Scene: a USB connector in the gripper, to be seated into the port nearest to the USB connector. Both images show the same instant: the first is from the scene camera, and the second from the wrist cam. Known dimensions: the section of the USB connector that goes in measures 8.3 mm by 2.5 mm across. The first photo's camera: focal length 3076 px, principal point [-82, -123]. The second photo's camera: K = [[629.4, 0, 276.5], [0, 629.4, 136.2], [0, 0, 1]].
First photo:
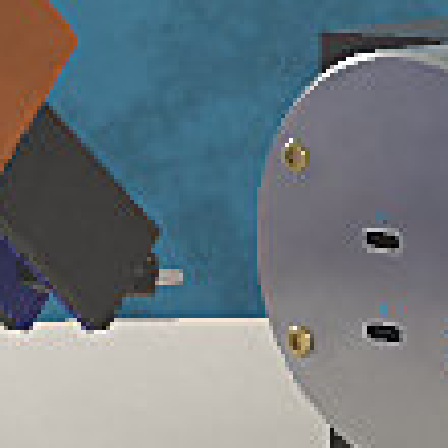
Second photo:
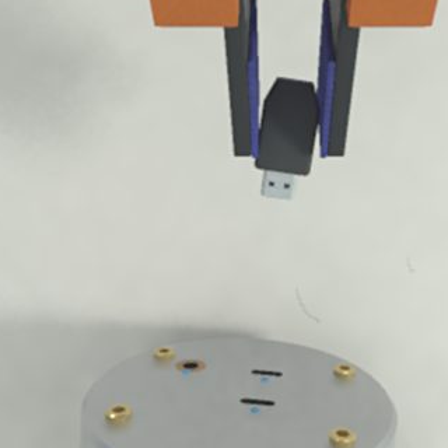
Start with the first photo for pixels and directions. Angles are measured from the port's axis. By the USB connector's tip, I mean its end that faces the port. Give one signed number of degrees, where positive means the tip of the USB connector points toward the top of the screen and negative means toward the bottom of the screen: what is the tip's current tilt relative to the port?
-10.4

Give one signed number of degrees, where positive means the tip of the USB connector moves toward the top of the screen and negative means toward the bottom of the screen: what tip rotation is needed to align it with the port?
10.4

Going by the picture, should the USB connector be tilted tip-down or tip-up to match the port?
tip-up

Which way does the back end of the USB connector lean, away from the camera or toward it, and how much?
Away from the camera, 5.1 degrees.

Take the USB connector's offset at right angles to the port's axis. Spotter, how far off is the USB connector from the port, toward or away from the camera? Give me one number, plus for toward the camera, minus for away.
-2.4 mm

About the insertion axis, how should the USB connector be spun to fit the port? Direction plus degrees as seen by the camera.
CW 7.3°

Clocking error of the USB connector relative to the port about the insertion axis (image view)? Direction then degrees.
CCW 7.3 deg
